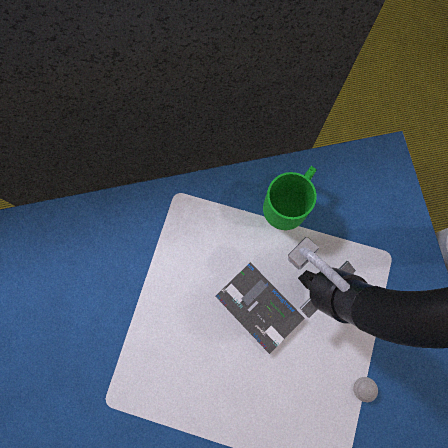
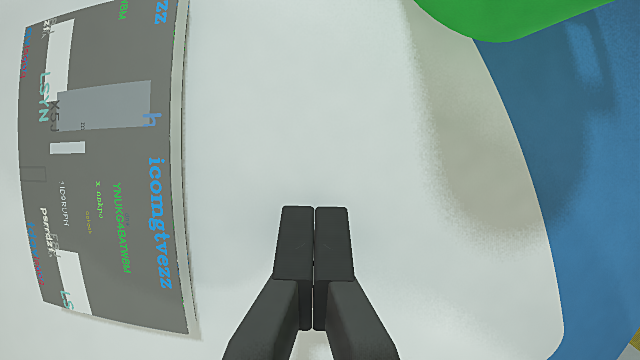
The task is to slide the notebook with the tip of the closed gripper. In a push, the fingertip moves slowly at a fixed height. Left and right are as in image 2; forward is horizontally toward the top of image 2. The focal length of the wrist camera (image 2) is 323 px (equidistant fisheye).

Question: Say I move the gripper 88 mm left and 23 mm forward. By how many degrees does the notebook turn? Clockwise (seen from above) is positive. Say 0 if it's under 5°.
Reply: 0
